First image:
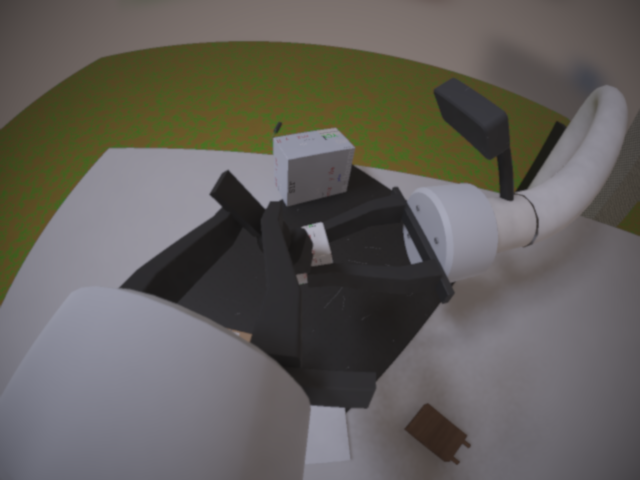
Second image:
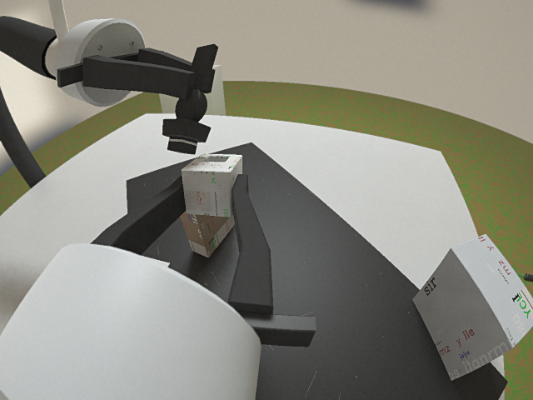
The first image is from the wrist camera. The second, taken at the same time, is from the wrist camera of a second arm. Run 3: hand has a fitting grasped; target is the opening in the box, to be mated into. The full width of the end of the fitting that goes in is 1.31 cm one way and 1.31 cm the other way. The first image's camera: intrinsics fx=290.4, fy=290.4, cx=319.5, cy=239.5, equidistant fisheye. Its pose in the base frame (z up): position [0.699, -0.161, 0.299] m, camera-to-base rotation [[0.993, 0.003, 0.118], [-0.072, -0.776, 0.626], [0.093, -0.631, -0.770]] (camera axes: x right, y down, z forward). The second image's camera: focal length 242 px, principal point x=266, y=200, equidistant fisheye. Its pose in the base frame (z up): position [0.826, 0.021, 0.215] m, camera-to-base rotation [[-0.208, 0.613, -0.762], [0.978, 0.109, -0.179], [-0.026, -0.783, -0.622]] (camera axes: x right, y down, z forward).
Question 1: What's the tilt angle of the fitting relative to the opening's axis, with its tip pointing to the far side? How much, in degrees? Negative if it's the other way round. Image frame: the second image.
-17

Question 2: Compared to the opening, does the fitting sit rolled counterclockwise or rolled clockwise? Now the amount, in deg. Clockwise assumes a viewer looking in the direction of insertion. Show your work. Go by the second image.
Across its tip, its midline runs from x=173, y=150 to x=187, y=153
Matched to the opening, that would run from x=177, y=151 to x=184, y=153
So it's rolled about 23° clockwise
=> Clockwise, 23 deg

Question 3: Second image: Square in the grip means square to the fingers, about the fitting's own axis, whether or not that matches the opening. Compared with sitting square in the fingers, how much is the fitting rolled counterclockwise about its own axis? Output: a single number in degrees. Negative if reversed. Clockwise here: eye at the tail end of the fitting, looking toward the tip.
-7

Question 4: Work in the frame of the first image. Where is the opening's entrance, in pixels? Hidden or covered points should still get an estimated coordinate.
x=290, y=246

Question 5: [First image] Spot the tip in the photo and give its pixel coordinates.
x=303, y=265

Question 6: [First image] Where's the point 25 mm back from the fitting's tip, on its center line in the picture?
x=279, y=242

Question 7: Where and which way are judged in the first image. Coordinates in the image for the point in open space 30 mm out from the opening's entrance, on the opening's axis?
x=279, y=216

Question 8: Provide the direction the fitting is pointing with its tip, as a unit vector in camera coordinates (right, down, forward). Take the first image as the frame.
[0.51, 0.58, 0.64]

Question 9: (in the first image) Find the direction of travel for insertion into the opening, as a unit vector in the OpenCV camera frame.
[0.15, 0.62, 0.77]

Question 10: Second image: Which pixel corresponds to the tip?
x=181, y=152

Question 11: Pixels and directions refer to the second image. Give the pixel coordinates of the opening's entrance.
x=216, y=158

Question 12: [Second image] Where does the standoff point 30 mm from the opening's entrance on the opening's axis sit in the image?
x=215, y=111

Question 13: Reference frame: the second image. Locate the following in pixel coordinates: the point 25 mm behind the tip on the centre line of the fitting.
x=189, y=114

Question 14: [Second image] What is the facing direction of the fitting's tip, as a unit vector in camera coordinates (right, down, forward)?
[-0.19, 0.98, 0.08]

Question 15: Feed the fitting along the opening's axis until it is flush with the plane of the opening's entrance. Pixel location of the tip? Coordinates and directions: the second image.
x=181, y=160

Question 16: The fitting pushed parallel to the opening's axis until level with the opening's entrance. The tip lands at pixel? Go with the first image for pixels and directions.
x=304, y=270

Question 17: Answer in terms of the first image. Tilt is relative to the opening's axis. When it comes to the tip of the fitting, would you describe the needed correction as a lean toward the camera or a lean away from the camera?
Away
